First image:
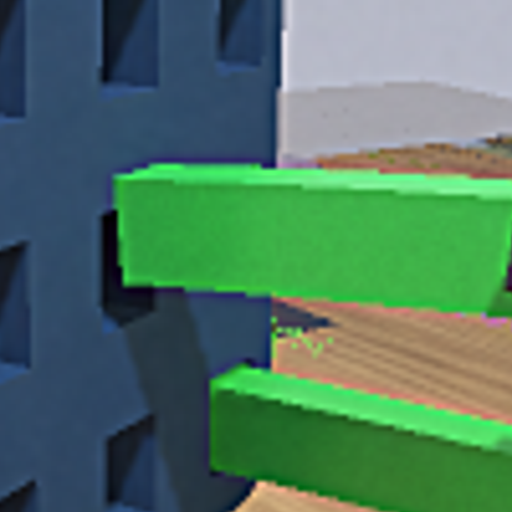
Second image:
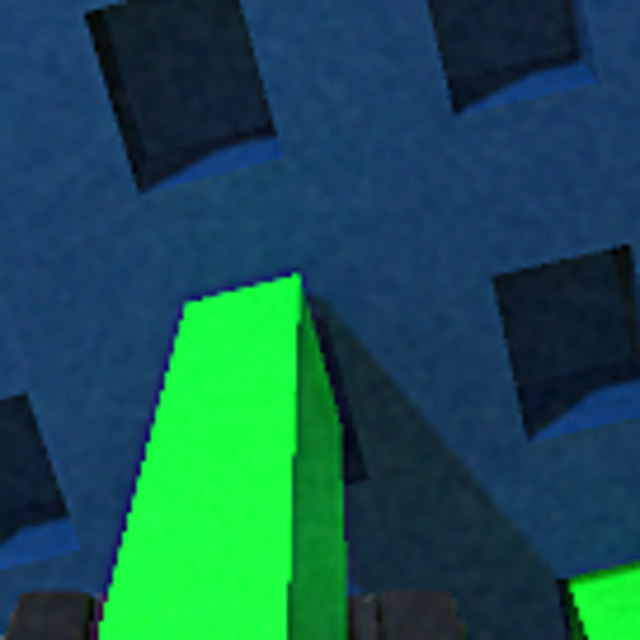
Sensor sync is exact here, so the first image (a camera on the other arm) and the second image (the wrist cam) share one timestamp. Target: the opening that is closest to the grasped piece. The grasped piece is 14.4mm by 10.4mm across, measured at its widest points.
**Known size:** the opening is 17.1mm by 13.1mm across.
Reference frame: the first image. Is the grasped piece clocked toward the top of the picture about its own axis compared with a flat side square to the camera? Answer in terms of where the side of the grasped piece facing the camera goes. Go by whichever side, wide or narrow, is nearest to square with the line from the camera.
no

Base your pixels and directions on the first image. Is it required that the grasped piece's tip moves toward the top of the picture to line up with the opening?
no

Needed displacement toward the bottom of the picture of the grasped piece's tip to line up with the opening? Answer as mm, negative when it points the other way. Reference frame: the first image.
6.0

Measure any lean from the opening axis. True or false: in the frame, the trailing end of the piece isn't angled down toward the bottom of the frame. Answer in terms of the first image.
True

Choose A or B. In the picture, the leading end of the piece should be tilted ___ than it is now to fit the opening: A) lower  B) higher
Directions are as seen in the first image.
B

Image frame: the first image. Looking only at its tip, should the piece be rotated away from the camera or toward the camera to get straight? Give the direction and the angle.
Toward the camera, 3°

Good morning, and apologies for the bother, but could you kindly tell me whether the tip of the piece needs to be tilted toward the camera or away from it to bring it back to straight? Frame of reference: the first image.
Toward

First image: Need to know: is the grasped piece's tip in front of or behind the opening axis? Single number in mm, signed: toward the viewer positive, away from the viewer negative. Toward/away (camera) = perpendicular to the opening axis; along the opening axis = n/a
1.8

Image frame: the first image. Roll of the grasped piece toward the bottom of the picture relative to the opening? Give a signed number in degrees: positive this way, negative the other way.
1
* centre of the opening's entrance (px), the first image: (128, 265)
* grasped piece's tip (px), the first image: (138, 222)
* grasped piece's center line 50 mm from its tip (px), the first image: (477, 245)
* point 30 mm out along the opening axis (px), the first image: (319, 300)
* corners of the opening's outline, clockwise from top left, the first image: (100, 214), (155, 196), (155, 311), (101, 336)
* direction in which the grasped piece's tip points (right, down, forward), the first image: [-0.90, -0.16, 0.40]
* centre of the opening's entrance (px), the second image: (279, 416)
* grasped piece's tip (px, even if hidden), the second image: (264, 362)
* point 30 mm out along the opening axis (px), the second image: (288, 572)
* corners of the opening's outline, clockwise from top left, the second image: (186, 351), (326, 316), (369, 480), (235, 512)
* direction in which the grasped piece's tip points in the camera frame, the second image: [0.04, -0.41, 0.91]
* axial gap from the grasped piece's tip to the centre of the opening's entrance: 1.4 mm
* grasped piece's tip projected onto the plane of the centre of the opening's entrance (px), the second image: (264, 356)
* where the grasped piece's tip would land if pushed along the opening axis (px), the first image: (129, 221)

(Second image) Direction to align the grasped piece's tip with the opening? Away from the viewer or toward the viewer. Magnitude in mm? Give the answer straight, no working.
away, 6.1 mm

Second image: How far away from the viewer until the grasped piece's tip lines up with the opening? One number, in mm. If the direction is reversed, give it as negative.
6.1
